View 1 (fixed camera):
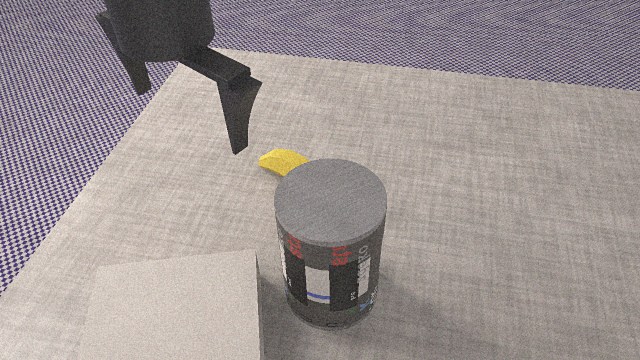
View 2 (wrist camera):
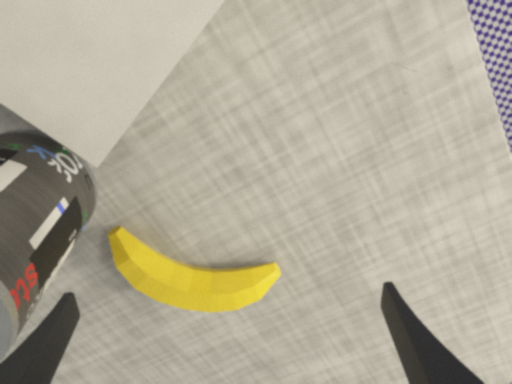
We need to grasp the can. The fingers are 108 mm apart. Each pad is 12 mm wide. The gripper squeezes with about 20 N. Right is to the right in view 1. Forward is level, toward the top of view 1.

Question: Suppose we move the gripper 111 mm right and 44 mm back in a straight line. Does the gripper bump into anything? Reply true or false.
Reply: false
